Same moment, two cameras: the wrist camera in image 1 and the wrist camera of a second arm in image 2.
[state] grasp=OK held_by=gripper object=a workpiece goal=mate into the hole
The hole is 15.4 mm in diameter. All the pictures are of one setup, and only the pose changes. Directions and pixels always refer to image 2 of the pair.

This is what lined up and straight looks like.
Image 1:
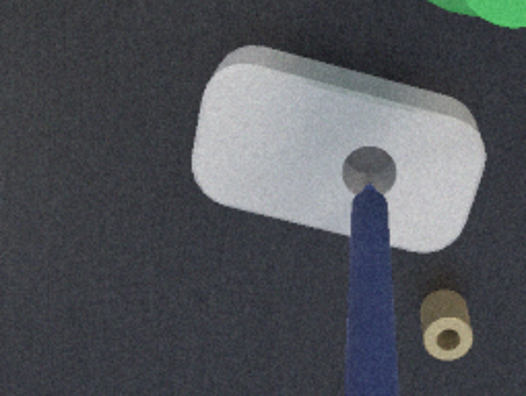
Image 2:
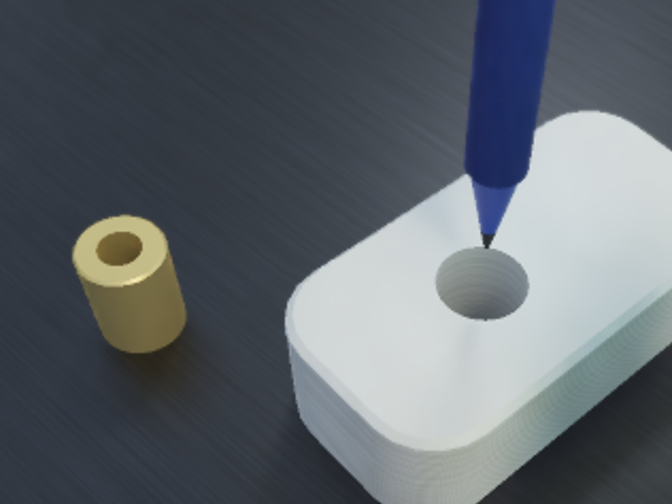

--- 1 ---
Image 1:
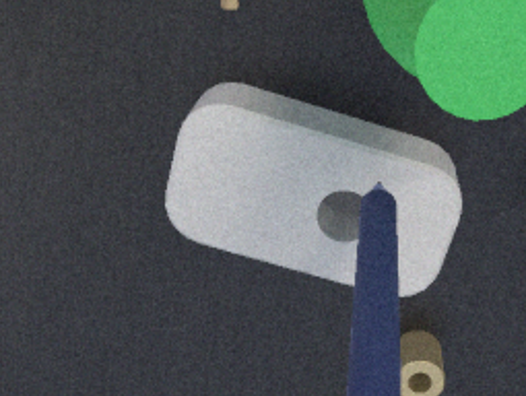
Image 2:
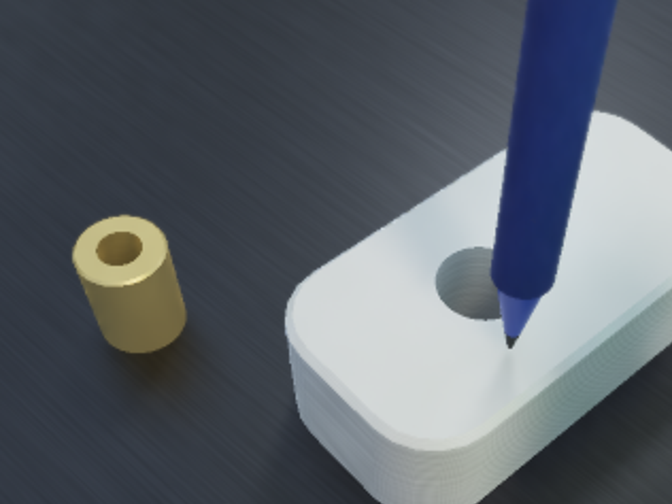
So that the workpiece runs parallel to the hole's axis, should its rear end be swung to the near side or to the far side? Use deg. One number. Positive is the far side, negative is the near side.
-1
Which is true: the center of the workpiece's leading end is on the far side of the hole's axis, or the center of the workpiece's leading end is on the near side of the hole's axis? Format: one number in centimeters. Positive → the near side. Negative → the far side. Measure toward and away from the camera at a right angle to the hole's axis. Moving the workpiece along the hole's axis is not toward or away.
+1.3
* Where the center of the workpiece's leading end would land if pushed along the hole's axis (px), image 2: [509, 350]

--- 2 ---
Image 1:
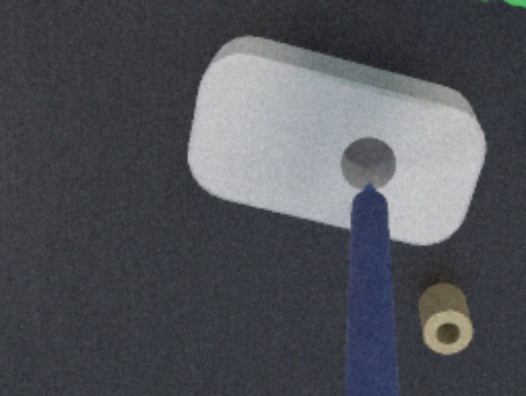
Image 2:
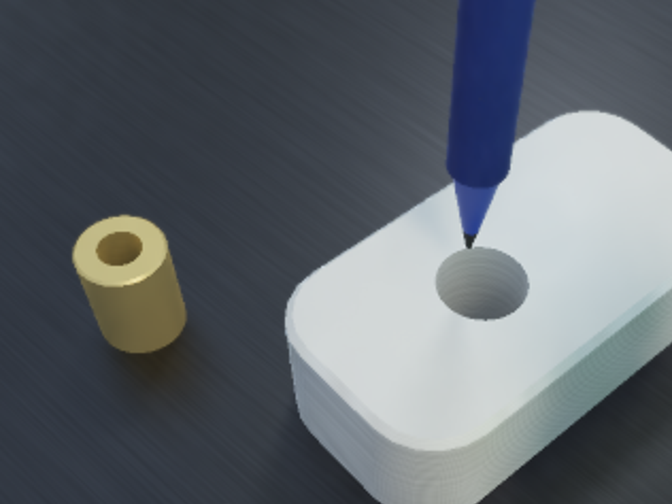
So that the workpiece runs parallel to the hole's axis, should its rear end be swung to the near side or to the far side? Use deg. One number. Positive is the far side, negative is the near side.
-1
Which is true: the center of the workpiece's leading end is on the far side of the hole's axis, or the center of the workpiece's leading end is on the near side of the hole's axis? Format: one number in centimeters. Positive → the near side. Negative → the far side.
-0.1
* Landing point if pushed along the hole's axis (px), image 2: [465, 274]

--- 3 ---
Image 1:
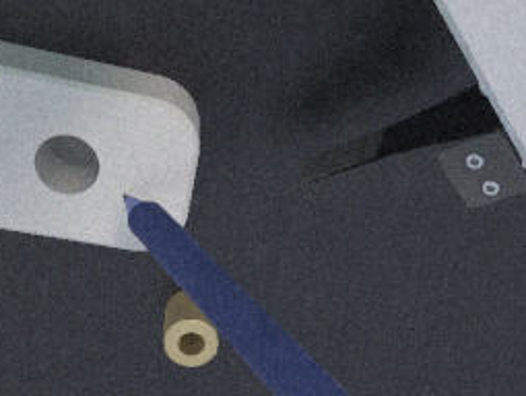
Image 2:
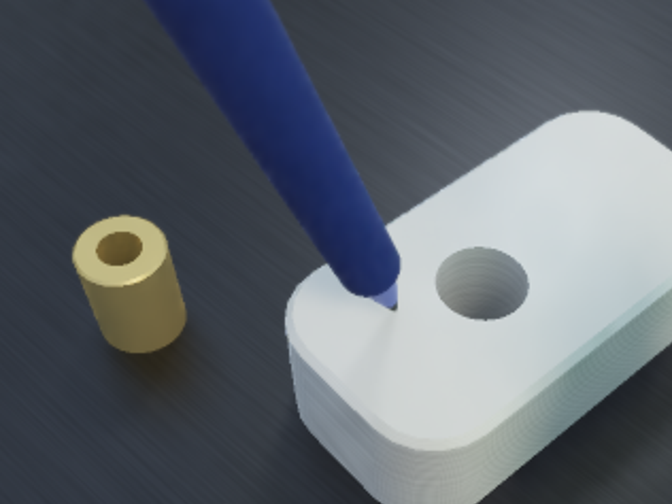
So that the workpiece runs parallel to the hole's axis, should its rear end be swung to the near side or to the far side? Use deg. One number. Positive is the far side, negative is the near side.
+18
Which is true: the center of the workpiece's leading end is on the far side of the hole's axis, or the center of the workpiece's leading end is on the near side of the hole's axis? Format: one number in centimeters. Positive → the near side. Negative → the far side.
+0.7
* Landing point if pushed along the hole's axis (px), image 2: [394, 310]

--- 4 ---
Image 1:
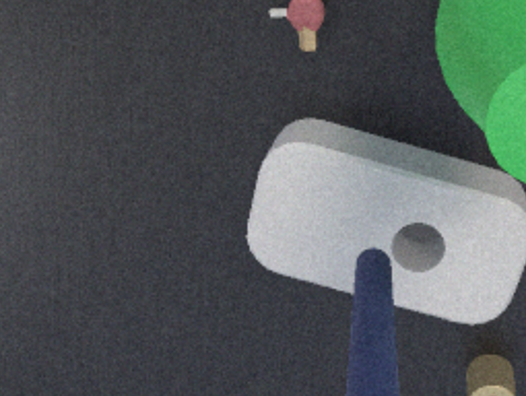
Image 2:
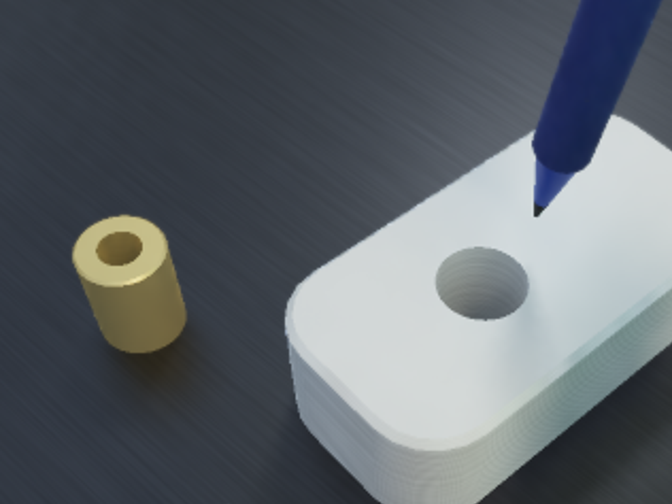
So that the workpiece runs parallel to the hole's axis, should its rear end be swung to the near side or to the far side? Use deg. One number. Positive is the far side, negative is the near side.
+7
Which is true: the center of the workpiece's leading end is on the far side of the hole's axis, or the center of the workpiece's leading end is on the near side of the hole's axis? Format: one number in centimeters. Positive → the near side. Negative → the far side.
-1.0
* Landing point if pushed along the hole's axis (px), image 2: [531, 241]
